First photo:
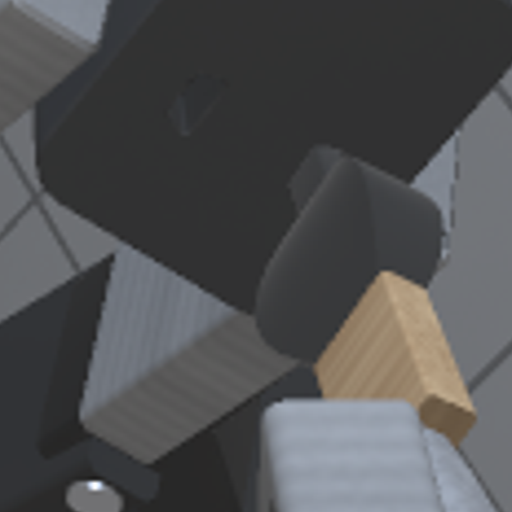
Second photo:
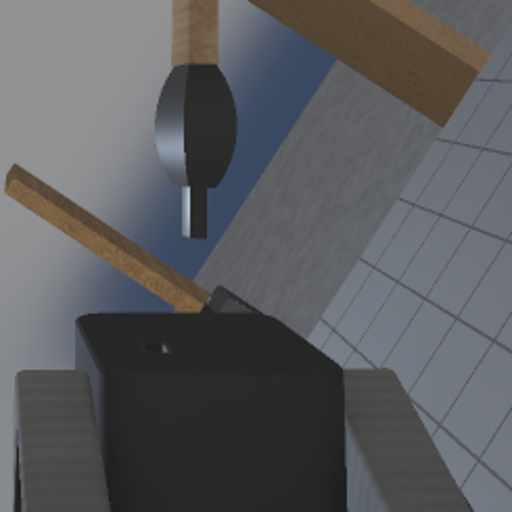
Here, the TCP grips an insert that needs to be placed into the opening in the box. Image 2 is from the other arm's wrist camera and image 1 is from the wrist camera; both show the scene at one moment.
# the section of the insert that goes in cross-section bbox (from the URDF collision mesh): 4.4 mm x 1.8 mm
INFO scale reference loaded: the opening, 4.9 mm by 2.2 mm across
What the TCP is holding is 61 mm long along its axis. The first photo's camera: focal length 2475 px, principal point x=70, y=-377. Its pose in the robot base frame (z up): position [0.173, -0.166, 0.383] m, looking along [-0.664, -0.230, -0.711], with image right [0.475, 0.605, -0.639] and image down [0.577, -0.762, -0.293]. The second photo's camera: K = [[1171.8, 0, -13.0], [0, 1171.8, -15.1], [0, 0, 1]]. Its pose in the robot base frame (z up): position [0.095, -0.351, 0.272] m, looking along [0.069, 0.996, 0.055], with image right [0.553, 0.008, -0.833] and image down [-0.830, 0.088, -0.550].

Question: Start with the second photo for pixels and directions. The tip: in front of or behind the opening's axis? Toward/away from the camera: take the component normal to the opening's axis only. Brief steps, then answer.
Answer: The second photo: tip at x=193, y=237, opening at x=155, y=346
The first photo: tip at x=312, y=169, opening at x=194, y=102
Let g be the gap along the axis, d the offset away from the second photo's camera, and s the offset to the right in the second photo
s ≈ 4.2 mm
In the second photo it looks 11.5 mm out along the axis: 0.98 g + 0.21 d = 11.5
In the first photo it looks 6.8 mm across the axis (right is positive): 0.83 d + 0.56 s = 6.8
Solving: g = 10.6 mm, d = 5.4 mm
So: Behind

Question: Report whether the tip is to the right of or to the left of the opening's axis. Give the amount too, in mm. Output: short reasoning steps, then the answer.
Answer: Tip at x=193, y=237, opening at x=155, y=346
Gap along the axis ≈ 10.6 mm
Pushed straight in, it lands at x=195, y=336
Its miss has a component of 40.0 px to the right
Scale that way ≈ 9.57 px/mm
Offset = 40.0 / 9.57 = 4.2 mm
So: 4.2 mm right

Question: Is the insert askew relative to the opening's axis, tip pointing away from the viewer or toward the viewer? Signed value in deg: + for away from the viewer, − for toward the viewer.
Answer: -3
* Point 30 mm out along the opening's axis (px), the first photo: x=241, y=358
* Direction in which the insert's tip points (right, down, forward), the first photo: [-0.09, -0.30, 0.95]
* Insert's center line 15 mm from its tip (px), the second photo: x=194, y=98
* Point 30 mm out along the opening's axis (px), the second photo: x=151, y=57
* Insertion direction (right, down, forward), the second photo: [0.00, 1.00, -0.09]
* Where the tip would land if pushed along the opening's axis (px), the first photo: x=291, y=89
